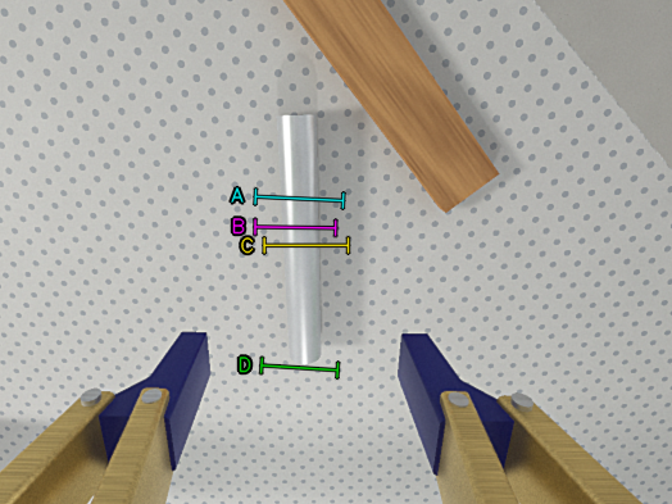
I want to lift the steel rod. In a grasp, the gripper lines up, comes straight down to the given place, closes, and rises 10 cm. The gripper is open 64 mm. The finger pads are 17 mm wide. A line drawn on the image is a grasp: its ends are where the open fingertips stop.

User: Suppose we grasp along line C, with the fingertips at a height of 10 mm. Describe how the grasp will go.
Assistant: It's held firmly, and lifts cleanly.
